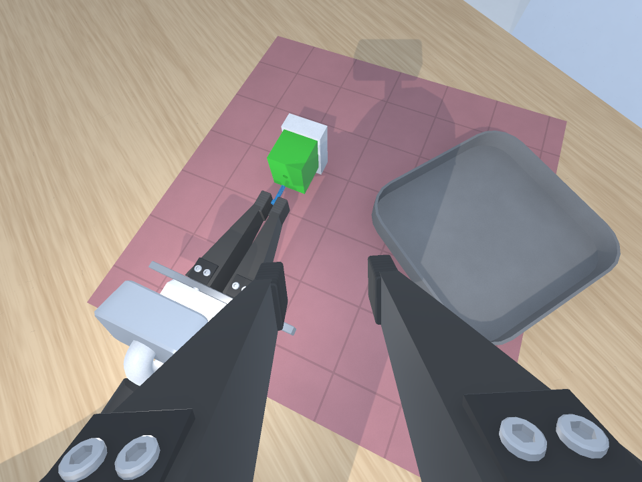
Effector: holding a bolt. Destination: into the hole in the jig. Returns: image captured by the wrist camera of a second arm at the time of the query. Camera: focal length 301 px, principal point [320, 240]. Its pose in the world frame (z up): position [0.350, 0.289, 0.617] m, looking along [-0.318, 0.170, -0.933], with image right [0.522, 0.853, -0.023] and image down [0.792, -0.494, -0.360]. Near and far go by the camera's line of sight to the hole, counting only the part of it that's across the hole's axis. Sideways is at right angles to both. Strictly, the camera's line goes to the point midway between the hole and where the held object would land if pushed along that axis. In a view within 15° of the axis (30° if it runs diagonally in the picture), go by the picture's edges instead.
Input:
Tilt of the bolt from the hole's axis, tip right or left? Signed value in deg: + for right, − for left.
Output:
-1

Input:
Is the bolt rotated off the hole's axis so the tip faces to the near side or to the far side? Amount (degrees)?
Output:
Hard to tell from this view: somewhere between 7° to the near side and 30° to the far side. A closer look or another angle would help.

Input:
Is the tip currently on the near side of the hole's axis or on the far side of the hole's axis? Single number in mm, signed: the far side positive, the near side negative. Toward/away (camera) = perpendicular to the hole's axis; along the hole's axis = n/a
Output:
-5.2

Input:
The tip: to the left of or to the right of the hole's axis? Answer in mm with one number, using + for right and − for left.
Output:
2.8

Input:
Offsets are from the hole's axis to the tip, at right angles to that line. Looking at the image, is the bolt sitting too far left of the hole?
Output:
No

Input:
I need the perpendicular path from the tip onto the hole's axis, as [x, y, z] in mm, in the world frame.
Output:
[-3.7, -2.6, -3.8]

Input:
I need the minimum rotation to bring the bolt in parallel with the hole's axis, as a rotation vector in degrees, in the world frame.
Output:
[-2, -1, 0]

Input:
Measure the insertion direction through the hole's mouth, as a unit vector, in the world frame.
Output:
[-0.57, 0.82, 0.00]

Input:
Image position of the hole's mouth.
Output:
[285, 176]

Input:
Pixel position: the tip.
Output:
[283, 186]

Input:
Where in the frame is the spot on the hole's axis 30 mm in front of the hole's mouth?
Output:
[270, 202]

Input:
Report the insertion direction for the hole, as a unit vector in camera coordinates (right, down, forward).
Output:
[0.41, -0.86, 0.32]

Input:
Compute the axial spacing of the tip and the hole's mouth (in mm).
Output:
11.8 mm

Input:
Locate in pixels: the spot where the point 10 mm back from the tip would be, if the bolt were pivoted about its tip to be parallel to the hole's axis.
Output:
[278, 195]

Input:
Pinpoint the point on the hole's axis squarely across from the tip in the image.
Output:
[279, 186]

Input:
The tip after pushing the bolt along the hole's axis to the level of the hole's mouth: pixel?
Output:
[289, 176]

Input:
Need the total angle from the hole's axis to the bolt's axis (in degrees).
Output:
2°
